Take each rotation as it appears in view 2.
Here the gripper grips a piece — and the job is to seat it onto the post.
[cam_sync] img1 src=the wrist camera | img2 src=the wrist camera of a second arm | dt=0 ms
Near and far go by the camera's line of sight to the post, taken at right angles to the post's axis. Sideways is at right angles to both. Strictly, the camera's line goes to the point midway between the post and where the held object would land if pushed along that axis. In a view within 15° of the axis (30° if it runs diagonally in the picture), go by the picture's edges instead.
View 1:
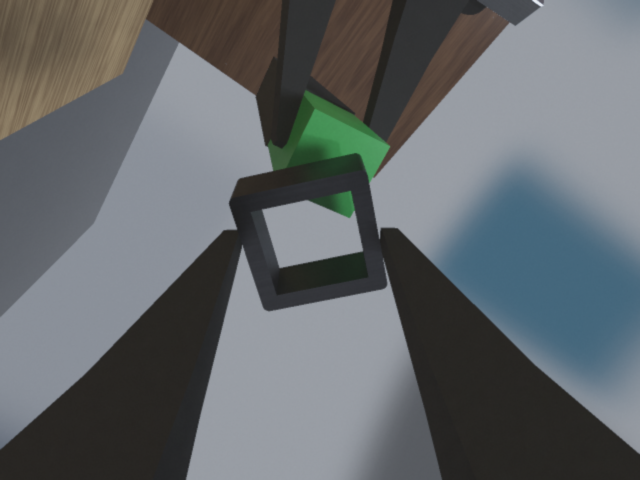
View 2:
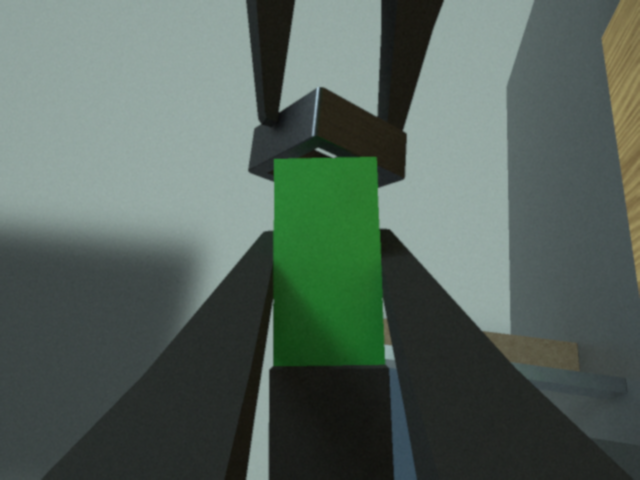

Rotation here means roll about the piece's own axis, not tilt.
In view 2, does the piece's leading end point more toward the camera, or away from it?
toward
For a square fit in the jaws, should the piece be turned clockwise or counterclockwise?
counterclockwise
